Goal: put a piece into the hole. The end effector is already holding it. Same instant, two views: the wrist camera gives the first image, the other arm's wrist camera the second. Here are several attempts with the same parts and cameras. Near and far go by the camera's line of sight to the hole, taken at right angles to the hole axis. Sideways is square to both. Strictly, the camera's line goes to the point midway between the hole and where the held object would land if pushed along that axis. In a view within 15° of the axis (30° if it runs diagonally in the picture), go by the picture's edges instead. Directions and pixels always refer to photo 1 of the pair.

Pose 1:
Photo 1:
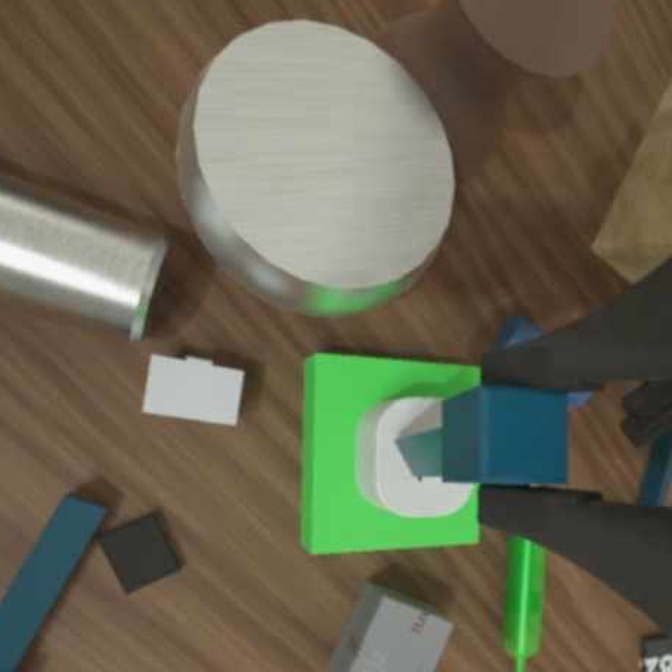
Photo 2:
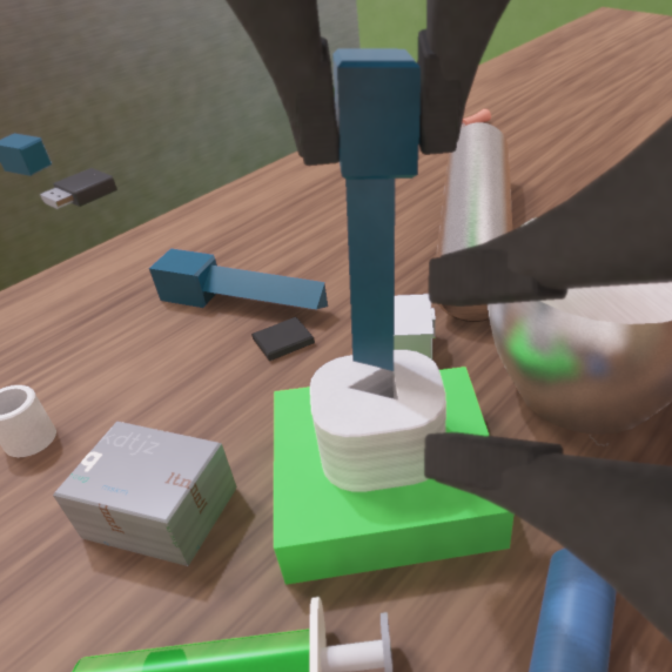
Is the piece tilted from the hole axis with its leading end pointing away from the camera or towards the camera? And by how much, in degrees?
6.6° away
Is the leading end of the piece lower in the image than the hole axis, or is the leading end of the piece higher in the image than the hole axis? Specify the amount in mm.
0.3 mm higher
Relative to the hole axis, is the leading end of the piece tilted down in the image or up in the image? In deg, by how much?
3.5° down
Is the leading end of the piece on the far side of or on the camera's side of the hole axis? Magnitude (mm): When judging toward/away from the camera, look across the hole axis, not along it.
3.9 mm to the camera's side
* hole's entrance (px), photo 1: x=420, y=454

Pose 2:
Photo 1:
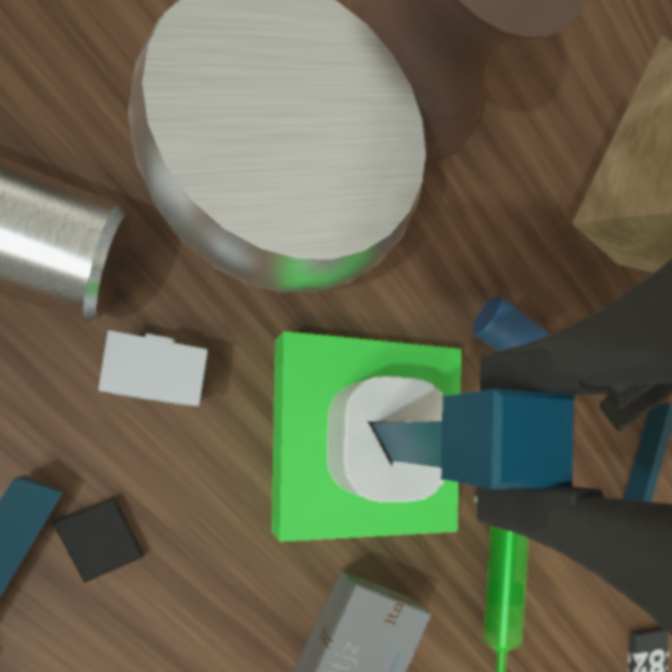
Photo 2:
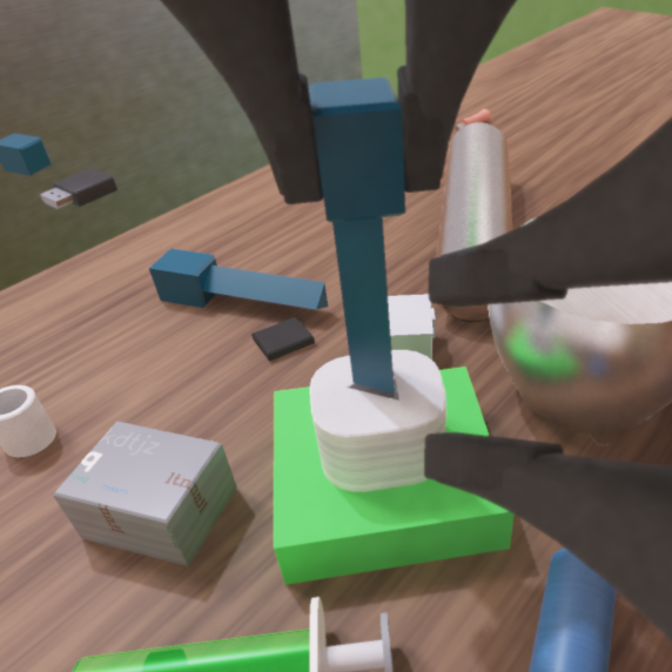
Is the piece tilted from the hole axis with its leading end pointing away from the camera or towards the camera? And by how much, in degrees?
0.0°
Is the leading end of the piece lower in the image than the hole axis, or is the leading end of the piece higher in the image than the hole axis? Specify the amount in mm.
0.0 mm
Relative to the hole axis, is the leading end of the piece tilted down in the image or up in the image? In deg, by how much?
0.0°
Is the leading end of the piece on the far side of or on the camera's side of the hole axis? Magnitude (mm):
0.0 mm
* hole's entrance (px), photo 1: x=392, y=436

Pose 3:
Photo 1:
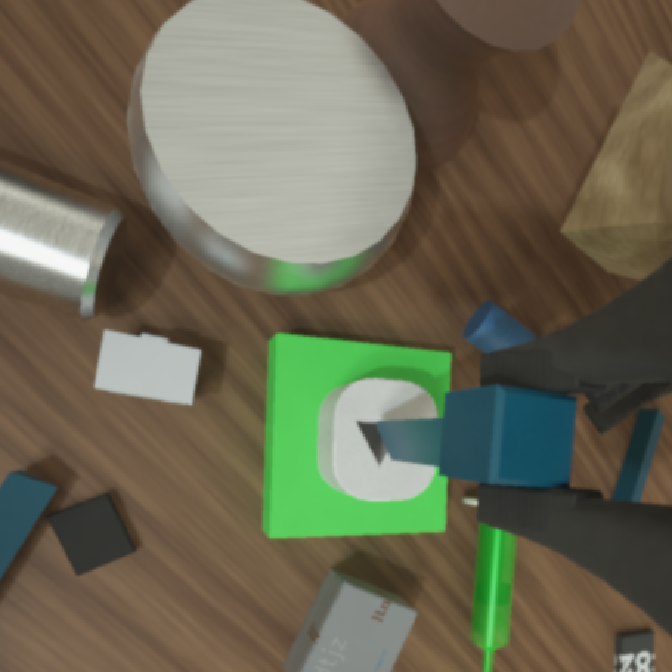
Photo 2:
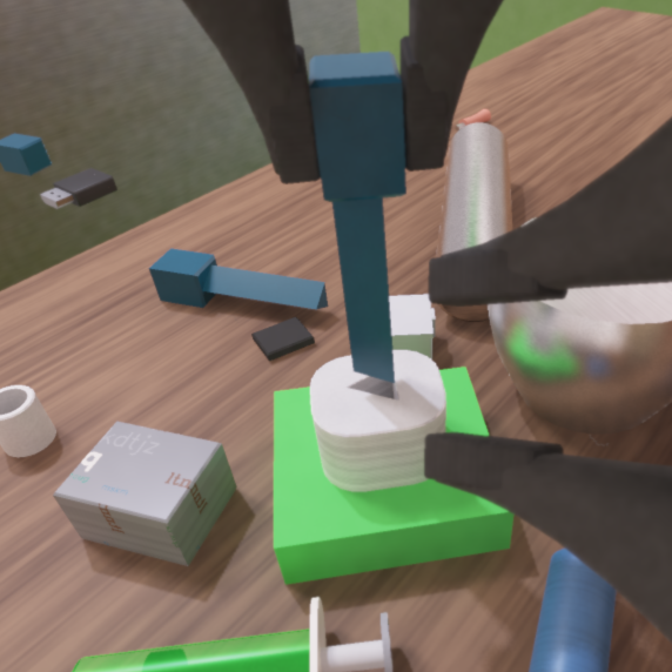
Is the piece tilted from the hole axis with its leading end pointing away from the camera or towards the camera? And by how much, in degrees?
0.0°
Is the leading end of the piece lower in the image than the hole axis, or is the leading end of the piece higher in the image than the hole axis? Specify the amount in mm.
0.4 mm higher
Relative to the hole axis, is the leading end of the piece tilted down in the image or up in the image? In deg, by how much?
0.0°
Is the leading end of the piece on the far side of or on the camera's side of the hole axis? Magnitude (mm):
1.6 mm to the far side
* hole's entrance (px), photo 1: x=380, y=437

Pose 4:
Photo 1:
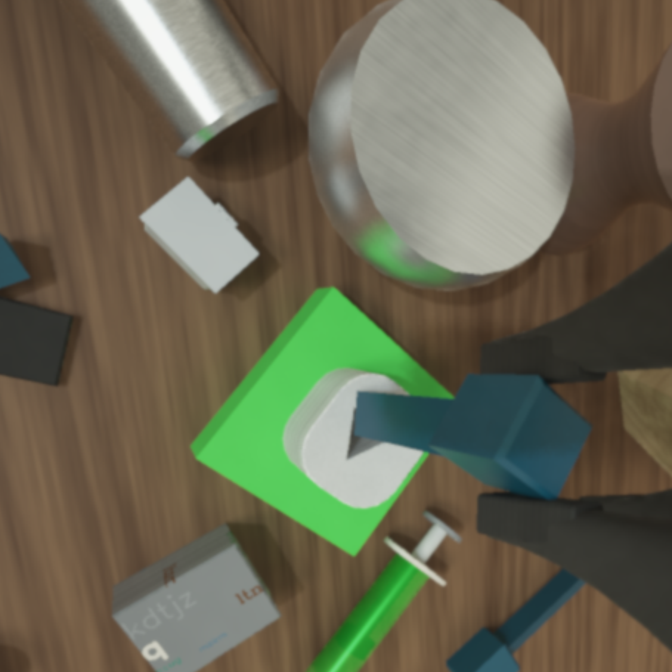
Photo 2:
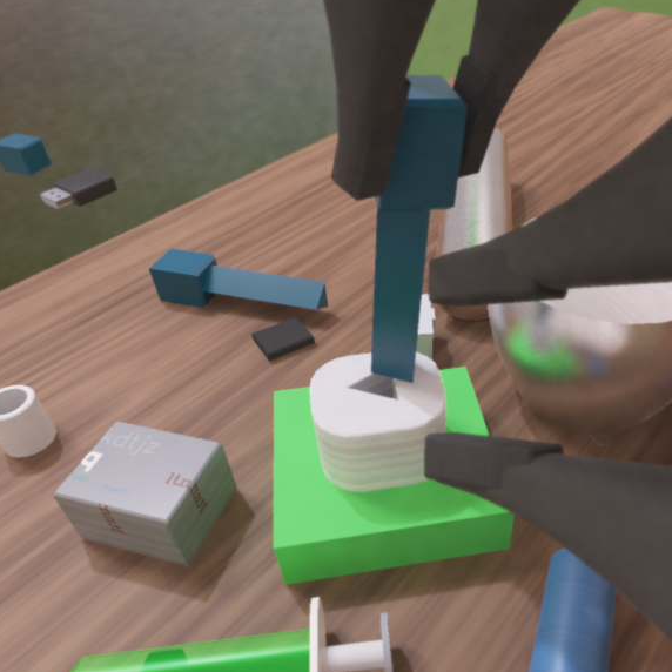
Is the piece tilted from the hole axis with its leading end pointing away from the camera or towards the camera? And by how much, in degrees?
1.8° towards
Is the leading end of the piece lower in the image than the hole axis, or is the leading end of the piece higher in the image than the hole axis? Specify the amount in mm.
5.4 mm higher
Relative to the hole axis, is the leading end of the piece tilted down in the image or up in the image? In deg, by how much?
5.7° down
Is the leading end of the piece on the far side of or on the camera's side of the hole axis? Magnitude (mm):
2.3 mm to the camera's side
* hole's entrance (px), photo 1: x=365, y=435
